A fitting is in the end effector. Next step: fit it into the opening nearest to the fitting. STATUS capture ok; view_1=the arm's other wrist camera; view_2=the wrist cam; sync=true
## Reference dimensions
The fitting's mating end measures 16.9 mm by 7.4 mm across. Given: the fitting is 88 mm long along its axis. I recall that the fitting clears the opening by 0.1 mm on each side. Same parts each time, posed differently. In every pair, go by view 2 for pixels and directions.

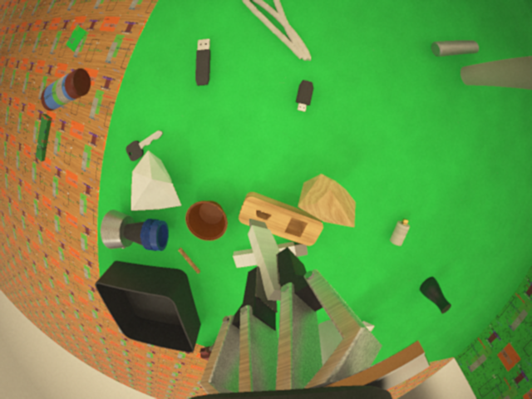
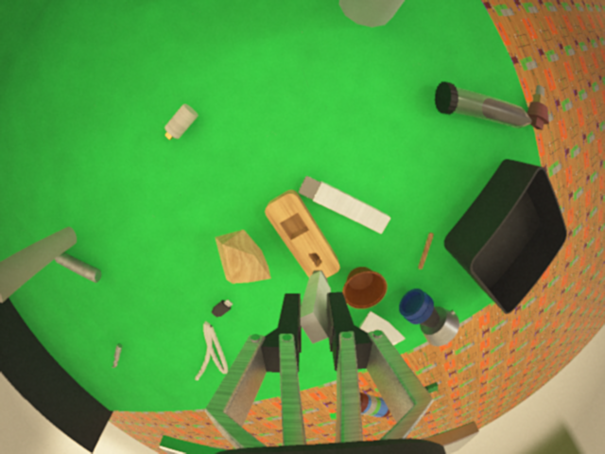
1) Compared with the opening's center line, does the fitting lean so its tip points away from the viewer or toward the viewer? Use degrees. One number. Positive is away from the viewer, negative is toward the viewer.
13.7
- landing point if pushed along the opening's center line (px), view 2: (319, 264)
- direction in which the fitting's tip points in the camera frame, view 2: [0.12, -0.13, 0.98]
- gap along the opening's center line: 22 mm

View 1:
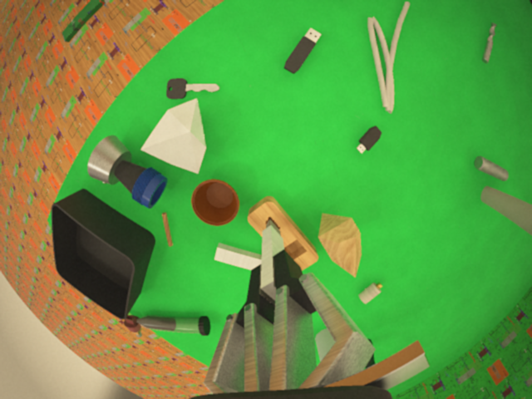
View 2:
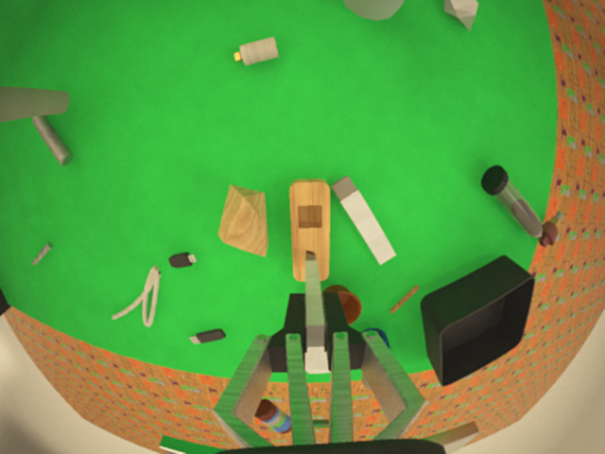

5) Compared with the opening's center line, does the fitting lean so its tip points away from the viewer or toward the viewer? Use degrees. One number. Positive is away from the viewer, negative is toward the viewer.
0.0
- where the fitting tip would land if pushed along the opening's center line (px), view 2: (310, 259)
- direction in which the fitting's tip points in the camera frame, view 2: [0.00, -0.35, 0.94]
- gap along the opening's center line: 4 mm

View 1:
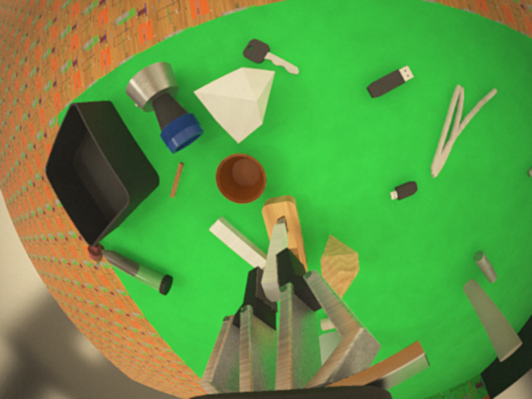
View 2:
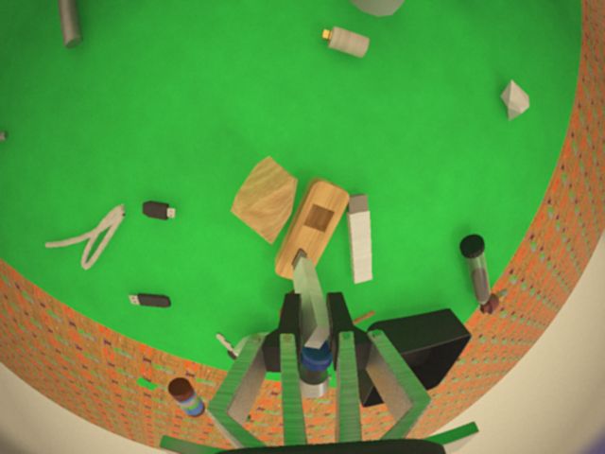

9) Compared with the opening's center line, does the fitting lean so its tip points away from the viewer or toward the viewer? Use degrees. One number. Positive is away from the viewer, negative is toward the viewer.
0.0
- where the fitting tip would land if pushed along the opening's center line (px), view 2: (299, 257)
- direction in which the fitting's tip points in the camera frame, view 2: [-0.12, -0.40, 0.91]
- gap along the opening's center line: 1 mm

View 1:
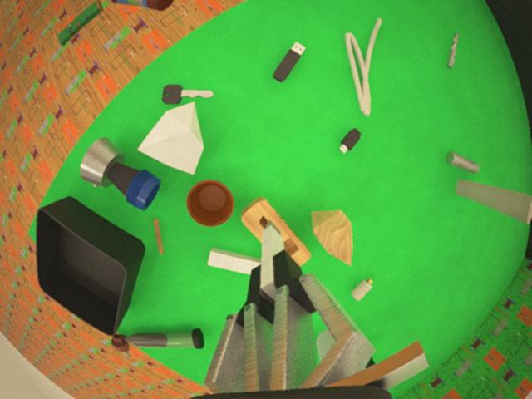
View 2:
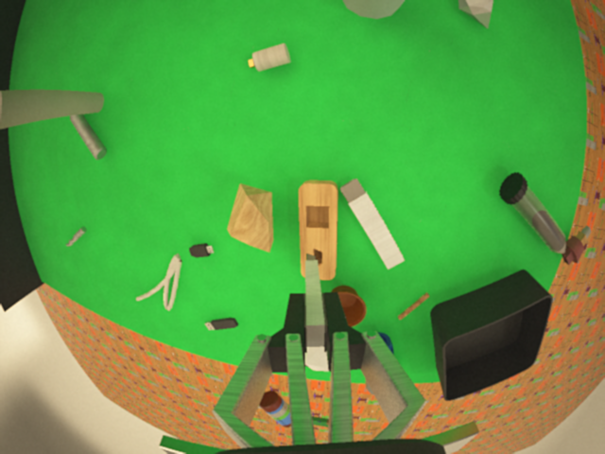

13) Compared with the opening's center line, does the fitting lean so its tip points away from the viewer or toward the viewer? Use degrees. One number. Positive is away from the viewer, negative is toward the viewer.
2.3
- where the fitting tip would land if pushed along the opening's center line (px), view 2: (312, 255)
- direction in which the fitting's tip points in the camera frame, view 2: [0.00, -0.35, 0.94]
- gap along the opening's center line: 12 mm

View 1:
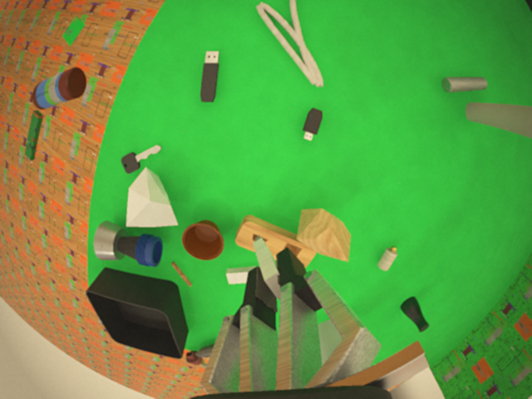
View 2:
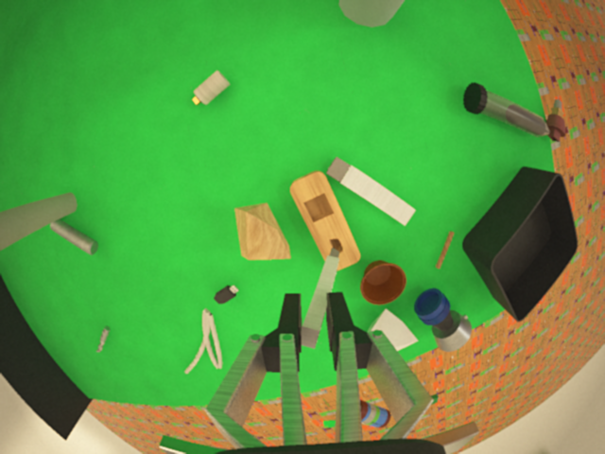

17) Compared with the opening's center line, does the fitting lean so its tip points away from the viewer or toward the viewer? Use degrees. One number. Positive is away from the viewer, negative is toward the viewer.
-3.7
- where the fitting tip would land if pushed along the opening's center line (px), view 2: (332, 249)
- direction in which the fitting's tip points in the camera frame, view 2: [0.26, -0.42, 0.87]
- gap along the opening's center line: 14 mm
